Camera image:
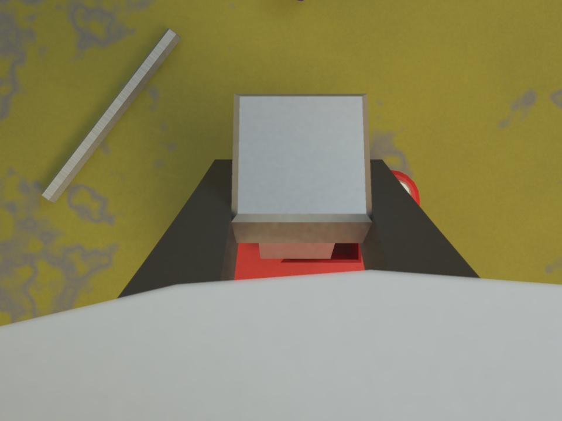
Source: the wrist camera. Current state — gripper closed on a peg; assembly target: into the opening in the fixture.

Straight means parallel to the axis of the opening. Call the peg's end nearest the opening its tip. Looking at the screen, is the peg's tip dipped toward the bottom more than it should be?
Yes
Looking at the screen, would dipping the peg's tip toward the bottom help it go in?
No
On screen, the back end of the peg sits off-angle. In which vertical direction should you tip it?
Down
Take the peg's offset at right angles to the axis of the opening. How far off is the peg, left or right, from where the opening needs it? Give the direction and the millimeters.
5.7 mm left
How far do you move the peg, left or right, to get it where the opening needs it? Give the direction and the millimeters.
5.7 mm right
